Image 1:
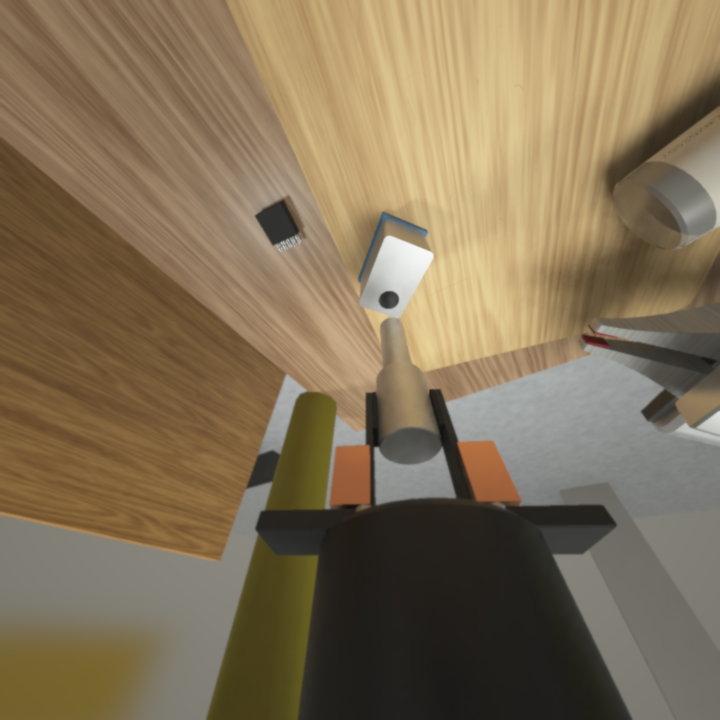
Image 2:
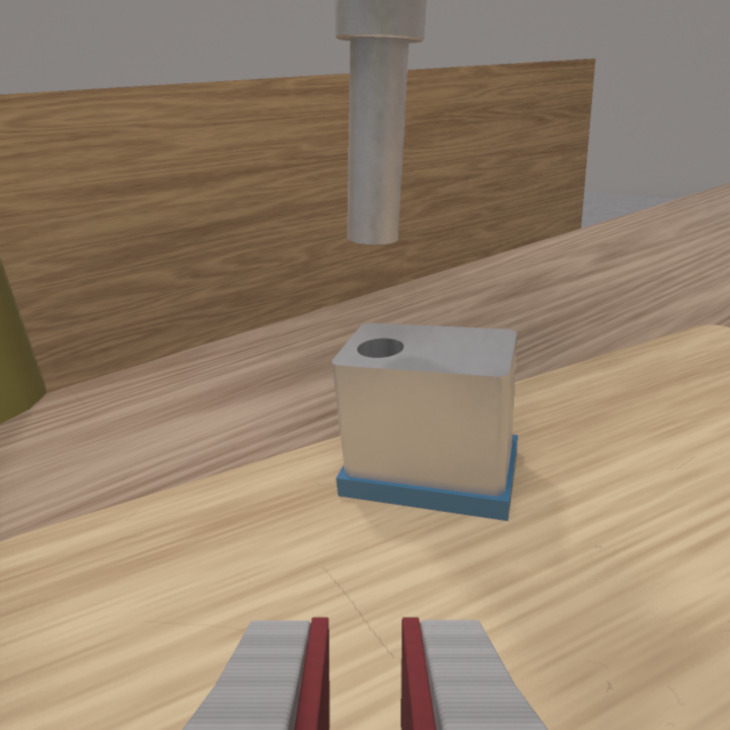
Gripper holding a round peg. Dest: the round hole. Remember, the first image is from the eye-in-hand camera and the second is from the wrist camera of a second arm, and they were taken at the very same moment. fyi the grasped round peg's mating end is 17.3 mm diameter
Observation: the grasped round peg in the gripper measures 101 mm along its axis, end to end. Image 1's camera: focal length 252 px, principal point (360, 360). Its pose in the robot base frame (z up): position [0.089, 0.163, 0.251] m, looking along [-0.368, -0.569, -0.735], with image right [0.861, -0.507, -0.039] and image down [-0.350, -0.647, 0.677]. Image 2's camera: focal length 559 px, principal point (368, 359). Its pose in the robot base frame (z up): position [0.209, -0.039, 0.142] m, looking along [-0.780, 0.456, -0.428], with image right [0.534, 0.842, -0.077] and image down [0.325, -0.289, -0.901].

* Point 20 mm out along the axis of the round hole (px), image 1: (390, 312)
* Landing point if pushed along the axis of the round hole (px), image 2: (380, 347)
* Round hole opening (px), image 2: (380, 347)

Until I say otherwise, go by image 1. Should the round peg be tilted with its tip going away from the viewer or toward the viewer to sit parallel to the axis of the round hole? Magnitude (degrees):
6 degrees toward

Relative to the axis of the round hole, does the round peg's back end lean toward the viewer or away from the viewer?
Toward
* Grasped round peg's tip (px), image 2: (372, 238)
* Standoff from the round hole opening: 40.8 mm

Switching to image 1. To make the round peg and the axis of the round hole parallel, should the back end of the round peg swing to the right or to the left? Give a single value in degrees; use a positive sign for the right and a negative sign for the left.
-2

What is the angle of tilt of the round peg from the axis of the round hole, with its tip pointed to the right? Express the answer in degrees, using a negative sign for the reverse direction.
-2
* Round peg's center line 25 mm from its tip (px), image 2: (375, 160)
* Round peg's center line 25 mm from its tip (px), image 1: (394, 346)
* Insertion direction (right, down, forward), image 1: [0.04, -0.68, 0.73]

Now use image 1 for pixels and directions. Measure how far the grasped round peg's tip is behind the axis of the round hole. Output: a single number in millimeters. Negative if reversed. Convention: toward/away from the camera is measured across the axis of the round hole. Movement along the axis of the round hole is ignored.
-0.1
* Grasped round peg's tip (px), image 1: (391, 327)
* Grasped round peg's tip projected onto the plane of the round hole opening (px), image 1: (389, 300)
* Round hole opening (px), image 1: (388, 300)
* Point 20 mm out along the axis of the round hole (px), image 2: (376, 296)
